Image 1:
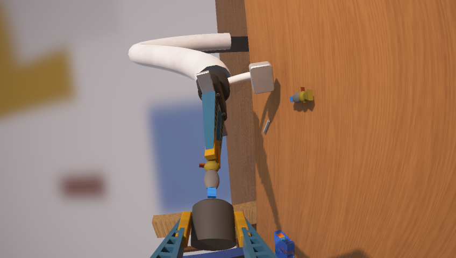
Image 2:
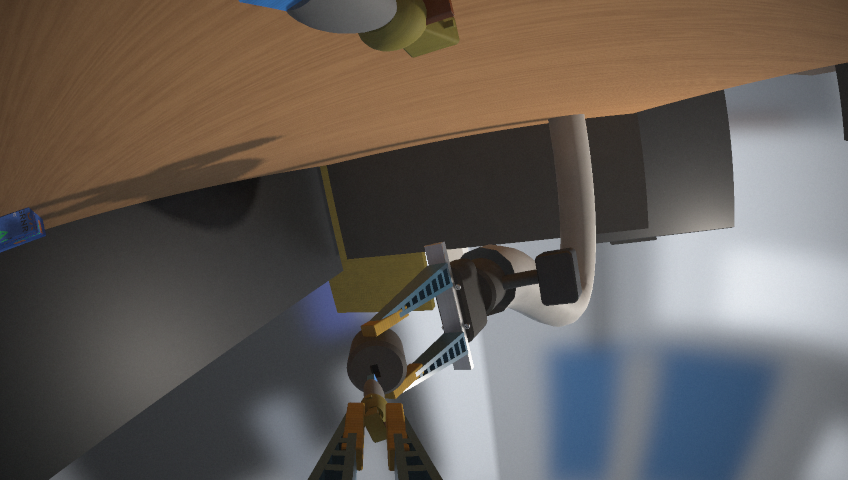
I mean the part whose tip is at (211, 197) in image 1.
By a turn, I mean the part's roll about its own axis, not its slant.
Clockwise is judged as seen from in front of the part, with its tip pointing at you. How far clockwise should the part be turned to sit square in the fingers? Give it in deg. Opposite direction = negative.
-22
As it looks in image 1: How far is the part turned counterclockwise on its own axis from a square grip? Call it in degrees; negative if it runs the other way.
-22
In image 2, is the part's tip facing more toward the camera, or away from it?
Away
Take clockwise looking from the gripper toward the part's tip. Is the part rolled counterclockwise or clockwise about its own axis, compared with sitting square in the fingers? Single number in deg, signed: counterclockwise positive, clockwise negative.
+22
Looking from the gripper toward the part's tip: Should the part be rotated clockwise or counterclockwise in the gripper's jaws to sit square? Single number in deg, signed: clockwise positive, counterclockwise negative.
+22
